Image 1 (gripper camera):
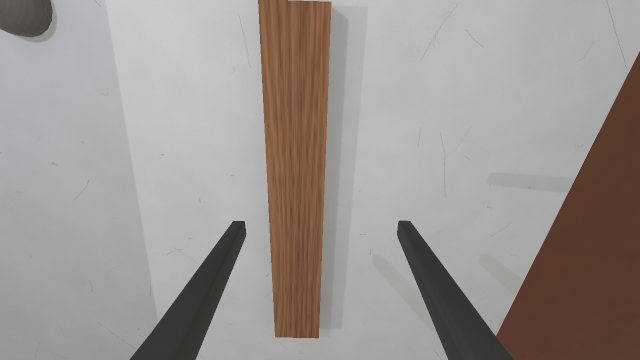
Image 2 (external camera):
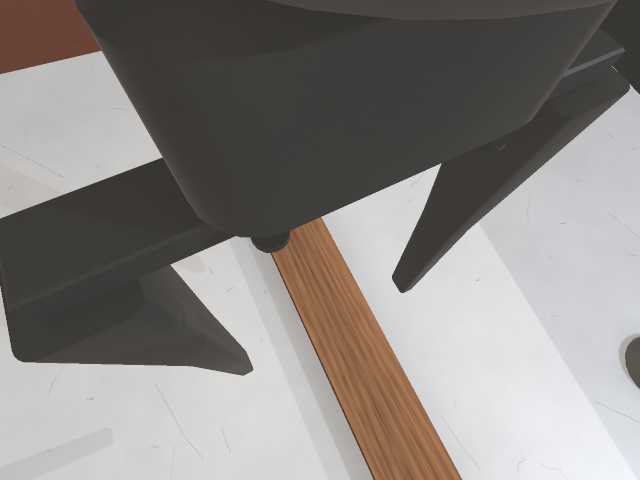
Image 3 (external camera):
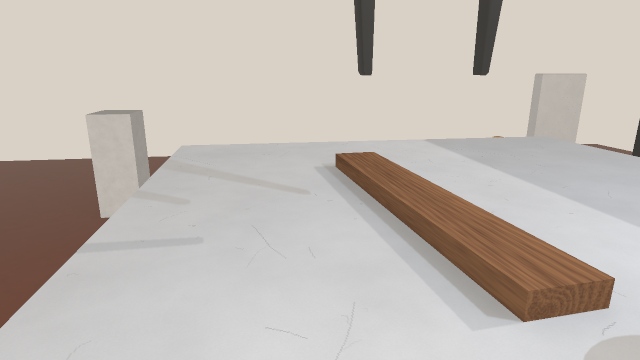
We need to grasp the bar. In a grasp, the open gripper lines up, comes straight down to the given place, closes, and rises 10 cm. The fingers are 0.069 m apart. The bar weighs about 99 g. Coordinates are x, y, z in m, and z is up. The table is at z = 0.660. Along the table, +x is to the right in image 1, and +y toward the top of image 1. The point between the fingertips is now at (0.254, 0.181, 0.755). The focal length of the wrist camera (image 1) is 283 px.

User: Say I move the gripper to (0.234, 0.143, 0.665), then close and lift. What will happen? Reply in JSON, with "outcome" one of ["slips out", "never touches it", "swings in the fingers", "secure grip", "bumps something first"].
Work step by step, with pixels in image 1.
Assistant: Open fingertips: (252, 206) and (339, 206)
Their height above the table: 0.005 m
Way in: clear.
The fingers overlap it by 0.009 m from their tips.
Width at the pads: 0.041 m
Once gripped, the pads press on it head-on.
Weight: about 99 g
Center of mass: (296, 207), 0.002 m horizontally from the middle of where it's gripped
The pads can hold that.
Answer: {"outcome": "secure grip"}
